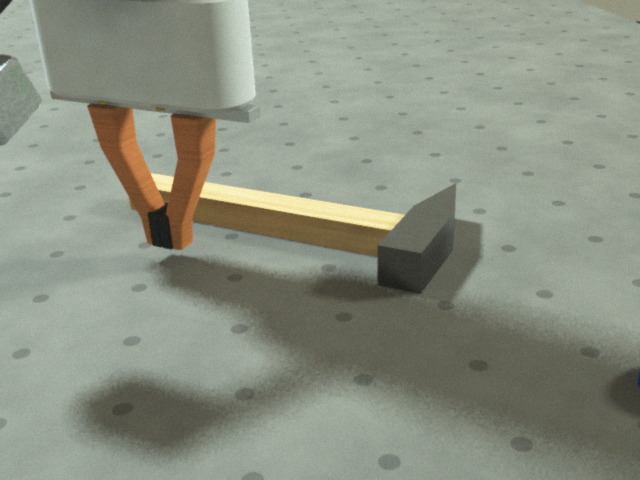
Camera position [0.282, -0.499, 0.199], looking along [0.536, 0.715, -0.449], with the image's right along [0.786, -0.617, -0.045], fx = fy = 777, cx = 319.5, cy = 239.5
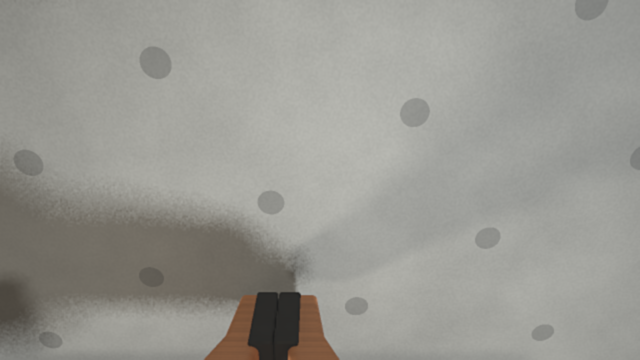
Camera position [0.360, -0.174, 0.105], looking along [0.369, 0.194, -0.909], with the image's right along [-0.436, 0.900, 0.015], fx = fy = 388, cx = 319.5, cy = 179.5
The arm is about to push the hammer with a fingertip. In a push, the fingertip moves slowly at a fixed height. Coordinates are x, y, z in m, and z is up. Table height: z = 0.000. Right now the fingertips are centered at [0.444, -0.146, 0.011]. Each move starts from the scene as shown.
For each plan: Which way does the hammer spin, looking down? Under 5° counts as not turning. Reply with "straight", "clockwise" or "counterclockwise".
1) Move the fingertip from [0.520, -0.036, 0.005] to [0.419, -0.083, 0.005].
counterclockwise
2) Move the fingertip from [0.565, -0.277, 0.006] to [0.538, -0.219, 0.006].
straight
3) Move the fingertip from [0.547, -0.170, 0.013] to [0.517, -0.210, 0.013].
counterclockwise
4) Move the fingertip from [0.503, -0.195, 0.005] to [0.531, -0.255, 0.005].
counterclockwise
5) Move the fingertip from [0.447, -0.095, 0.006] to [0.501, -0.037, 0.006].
clockwise
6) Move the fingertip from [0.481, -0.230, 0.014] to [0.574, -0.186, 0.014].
clockwise
